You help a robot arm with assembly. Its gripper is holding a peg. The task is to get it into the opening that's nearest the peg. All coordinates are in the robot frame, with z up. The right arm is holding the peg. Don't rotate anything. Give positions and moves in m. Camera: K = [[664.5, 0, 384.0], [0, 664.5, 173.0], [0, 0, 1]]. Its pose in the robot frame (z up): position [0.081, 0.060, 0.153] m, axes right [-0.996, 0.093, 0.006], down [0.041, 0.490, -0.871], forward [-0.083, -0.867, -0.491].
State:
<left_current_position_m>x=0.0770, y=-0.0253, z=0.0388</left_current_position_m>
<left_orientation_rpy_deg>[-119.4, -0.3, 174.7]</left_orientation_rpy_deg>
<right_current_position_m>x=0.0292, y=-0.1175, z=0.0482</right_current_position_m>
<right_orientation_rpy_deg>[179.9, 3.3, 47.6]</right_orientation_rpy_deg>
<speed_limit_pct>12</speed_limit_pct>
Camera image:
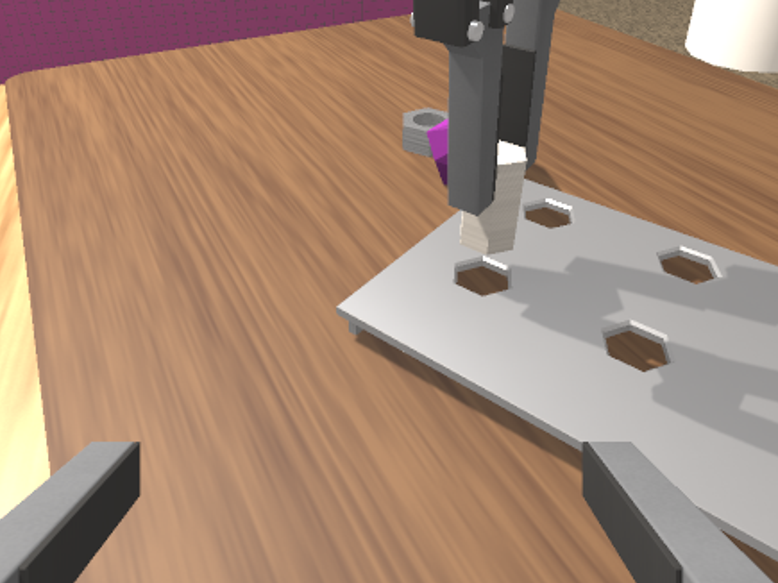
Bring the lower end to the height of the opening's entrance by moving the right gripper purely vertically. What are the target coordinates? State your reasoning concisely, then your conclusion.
Now at x=0.0292, y=-0.1175, z=0.0482
Move by x=0.0000, y=0.0000, z=-0.0150
x: 0.0292 + 0.0000 = 0.0292
y: -0.1175 + 0.0000 = -0.1175
z: 0.0482 - 0.0150 = 0.0332
Answer: x=0.0292, y=-0.1175, z=0.0332
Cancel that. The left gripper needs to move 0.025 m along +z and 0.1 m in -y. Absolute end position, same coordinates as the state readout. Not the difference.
x=0.0770, y=-0.1253, z=0.0638
